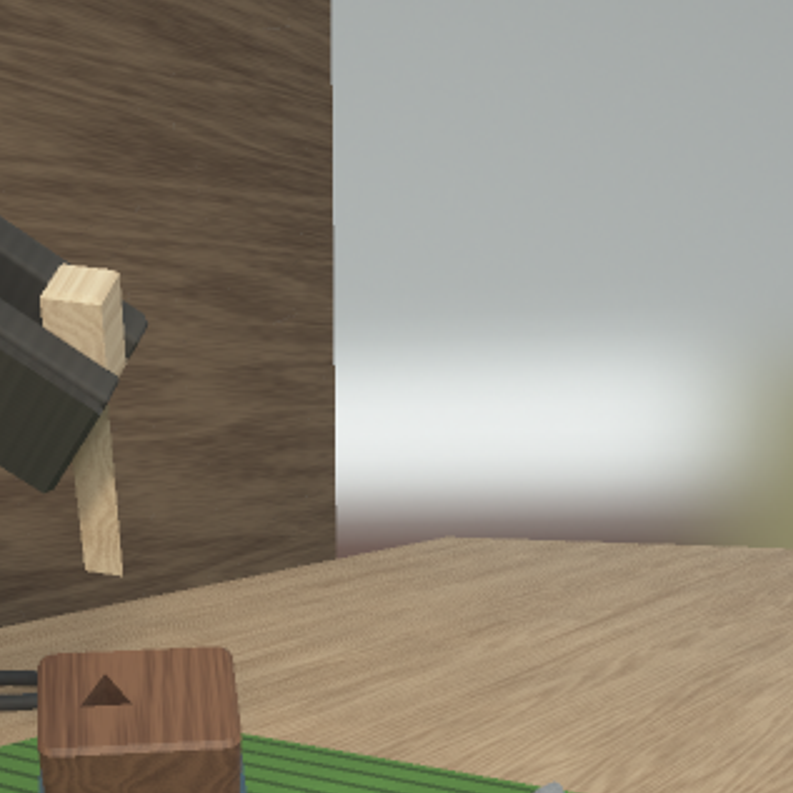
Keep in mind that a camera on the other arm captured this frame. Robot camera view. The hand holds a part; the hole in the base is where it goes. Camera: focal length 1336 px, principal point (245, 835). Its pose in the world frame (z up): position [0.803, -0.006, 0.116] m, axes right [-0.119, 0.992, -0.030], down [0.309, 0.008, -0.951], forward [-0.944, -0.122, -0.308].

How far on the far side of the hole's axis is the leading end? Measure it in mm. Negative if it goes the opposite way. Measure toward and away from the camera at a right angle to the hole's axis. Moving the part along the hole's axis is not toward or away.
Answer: 35.2

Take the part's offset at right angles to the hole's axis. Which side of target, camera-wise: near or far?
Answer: Far.

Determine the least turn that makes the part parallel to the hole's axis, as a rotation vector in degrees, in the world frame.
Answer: [-1, 1, 1]

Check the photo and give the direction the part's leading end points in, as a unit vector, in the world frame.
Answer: [-0.53, -0.09, -0.84]

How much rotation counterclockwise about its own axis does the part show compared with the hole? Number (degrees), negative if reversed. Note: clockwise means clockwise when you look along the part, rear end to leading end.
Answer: -18

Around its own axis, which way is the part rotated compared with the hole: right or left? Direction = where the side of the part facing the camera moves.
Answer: Left

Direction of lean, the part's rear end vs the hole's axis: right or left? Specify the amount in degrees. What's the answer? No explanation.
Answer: Left, 1°

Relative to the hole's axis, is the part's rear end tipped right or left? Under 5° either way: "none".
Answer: none

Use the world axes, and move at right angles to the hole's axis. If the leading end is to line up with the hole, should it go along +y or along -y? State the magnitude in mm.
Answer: +y, 4.8 mm

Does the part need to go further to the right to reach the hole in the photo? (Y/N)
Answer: N

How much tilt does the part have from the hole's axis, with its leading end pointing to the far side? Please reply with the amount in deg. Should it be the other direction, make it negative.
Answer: -1
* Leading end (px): (107, 566)
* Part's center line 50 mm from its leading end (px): (85, 340)
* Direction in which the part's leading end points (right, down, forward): [0.00, 0.63, 0.77]
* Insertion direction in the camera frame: [-0.02, 0.62, 0.78]
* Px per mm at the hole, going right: 5.4
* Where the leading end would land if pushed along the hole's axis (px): (107, 570)
